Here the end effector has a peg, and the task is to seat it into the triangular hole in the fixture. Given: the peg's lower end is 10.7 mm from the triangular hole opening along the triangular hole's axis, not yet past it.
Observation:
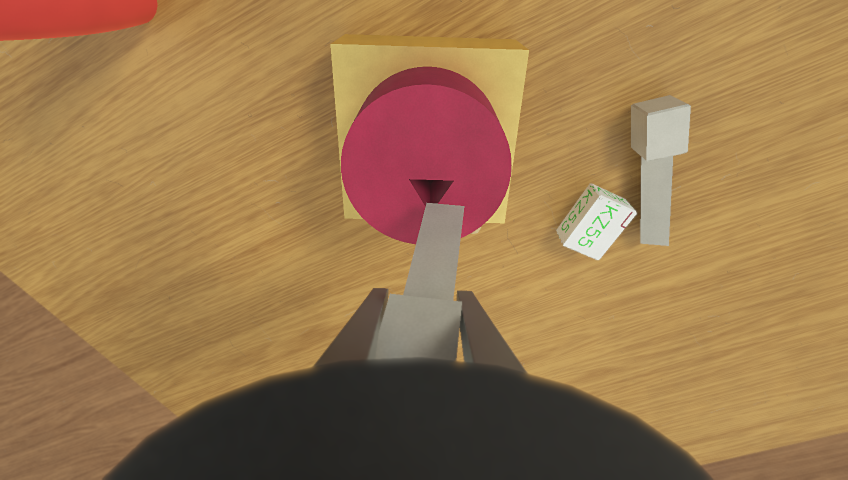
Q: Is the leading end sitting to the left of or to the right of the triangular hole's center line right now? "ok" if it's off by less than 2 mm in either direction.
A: Right
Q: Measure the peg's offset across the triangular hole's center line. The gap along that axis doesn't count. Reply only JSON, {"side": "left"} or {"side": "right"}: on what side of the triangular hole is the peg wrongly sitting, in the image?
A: {"side": "right"}
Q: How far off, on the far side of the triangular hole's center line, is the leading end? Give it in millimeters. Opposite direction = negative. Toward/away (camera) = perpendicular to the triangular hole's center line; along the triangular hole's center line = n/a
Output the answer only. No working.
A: 5.9
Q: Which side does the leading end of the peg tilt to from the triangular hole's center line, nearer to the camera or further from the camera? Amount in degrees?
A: 5 deg nearer
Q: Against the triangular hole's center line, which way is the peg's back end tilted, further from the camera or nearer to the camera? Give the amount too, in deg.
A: 5 deg further
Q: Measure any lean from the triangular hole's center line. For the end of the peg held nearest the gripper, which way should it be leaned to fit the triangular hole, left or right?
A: right
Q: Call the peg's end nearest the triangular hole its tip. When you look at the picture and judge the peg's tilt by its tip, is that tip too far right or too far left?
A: The tip is too far right.
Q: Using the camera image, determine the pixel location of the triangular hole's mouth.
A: (431,191)
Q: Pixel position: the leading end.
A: (444,213)
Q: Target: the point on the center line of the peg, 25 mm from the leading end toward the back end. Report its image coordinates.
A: (438,247)
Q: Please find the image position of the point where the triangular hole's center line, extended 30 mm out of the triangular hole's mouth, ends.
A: (430,223)
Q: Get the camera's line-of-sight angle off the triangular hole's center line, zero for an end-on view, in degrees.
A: 25
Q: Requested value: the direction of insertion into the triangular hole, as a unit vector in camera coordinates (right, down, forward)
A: [0.02, -0.52, 0.85]
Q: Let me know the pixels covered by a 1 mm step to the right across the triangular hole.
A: 2.2
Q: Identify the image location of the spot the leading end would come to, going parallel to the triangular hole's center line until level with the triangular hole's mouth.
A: (444,202)
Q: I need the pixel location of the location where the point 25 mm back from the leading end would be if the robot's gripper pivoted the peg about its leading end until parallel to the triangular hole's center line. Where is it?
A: (446,243)
